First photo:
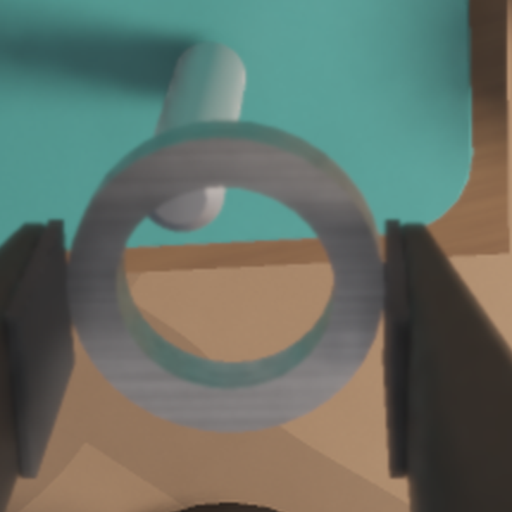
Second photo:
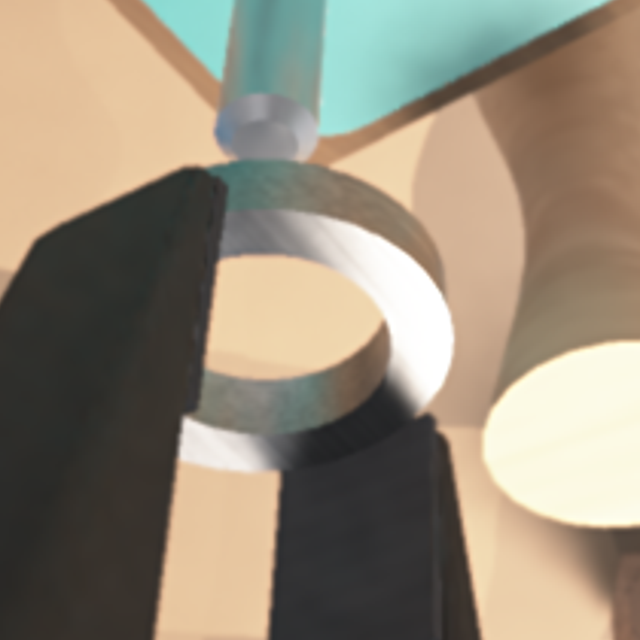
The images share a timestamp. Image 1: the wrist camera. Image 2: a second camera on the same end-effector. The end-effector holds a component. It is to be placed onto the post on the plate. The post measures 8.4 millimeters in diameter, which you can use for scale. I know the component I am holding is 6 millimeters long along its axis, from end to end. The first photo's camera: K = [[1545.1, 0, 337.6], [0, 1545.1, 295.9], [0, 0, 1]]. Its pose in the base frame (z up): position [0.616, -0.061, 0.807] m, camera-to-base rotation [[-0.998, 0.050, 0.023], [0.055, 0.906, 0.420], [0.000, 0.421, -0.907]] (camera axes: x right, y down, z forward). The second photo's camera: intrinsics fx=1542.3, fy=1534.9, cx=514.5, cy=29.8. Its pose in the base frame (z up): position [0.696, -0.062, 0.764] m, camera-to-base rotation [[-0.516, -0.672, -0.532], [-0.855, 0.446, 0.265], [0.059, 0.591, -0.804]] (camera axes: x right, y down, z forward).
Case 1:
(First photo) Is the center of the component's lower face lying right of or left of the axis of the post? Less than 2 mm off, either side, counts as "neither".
Right
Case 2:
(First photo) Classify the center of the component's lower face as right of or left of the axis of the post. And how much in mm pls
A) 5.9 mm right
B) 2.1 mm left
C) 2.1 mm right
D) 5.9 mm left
A
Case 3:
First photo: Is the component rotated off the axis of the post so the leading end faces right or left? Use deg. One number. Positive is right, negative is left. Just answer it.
1
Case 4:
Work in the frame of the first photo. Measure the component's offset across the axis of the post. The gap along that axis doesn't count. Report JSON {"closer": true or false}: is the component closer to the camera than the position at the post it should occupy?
{"closer": false}
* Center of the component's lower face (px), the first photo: (230, 266)
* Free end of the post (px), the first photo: (178, 197)
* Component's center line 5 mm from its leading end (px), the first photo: (226, 288)
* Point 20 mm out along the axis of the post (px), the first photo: (156, 284)
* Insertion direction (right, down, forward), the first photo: [0.00, -0.42, 0.91]
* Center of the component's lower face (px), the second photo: (266, 294)
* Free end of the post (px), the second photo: (265, 145)
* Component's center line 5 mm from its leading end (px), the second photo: (264, 342)
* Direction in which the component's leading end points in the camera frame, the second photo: [-0.09, -0.57, 0.81]
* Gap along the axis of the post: 10.5 mm
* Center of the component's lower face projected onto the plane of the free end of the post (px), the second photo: (275, 201)
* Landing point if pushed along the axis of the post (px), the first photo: (236, 222)
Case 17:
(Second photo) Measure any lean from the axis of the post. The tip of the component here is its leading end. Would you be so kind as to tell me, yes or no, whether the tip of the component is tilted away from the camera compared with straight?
Yes
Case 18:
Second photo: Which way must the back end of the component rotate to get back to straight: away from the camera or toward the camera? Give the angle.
Away from the camera, 2°
